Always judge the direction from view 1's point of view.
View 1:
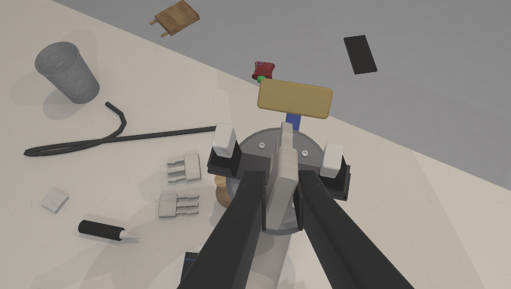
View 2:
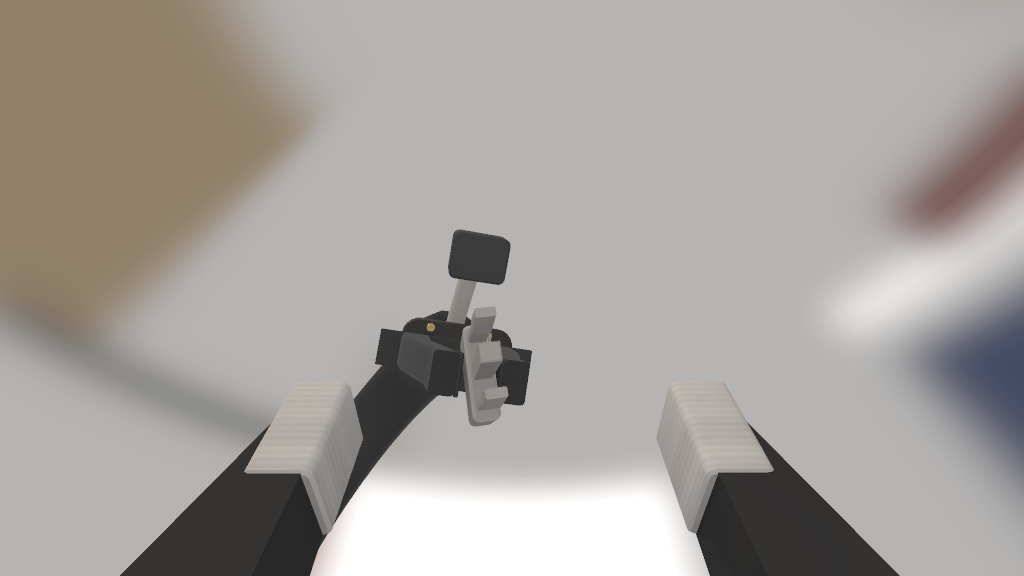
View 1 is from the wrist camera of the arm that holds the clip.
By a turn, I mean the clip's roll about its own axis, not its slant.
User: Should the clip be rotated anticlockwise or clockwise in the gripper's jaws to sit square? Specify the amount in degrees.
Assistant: Anticlockwise, 14 deg
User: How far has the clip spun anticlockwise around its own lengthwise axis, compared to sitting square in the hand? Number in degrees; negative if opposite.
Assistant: -14
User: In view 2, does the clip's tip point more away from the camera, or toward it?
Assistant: Toward
